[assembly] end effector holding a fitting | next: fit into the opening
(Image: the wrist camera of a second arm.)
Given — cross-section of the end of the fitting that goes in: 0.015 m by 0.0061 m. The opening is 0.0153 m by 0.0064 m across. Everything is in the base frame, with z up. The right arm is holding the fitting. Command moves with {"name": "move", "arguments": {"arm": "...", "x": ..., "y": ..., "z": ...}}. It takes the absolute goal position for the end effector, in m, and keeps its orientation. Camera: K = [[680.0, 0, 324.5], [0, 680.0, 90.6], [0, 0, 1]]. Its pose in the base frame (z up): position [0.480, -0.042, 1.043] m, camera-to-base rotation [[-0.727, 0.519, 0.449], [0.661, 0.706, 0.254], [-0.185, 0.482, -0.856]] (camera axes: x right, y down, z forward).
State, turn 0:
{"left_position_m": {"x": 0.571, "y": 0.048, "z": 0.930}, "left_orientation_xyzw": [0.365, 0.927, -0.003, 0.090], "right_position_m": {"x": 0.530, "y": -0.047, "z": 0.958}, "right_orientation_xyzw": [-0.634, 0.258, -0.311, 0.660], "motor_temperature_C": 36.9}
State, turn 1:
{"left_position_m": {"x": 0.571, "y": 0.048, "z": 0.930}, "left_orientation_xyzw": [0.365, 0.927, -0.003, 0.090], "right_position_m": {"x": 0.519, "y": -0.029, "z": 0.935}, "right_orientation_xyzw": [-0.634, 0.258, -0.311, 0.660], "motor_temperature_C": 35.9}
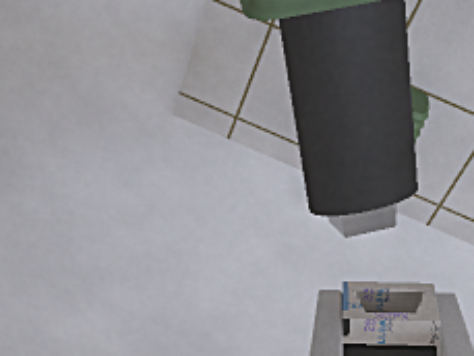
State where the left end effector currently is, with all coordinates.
{"x": 0.571, "y": 0.048, "z": 0.930}
